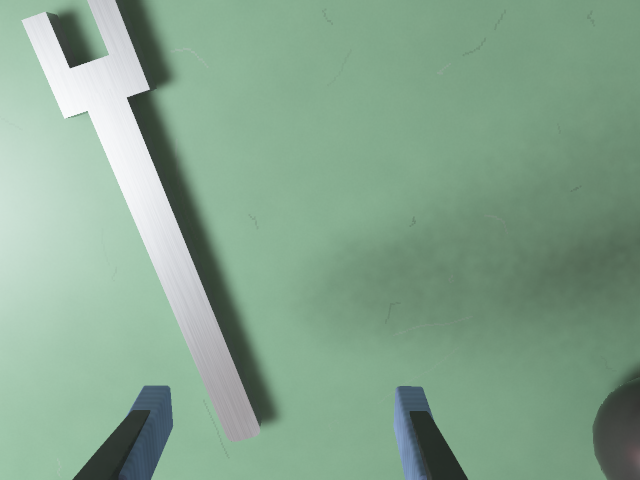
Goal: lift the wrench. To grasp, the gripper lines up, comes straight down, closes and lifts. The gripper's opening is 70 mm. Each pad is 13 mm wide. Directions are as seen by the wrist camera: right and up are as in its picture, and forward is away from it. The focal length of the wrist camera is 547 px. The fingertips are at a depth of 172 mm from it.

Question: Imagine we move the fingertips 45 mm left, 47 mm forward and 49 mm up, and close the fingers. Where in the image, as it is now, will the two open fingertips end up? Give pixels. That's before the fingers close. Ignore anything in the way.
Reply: (92, 247) and (267, 248)

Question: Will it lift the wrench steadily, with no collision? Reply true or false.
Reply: true

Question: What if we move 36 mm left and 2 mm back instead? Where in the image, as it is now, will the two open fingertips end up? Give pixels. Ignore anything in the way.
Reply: (54, 408) and (278, 409)

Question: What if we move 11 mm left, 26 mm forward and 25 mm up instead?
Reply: (162, 316) and (355, 317)
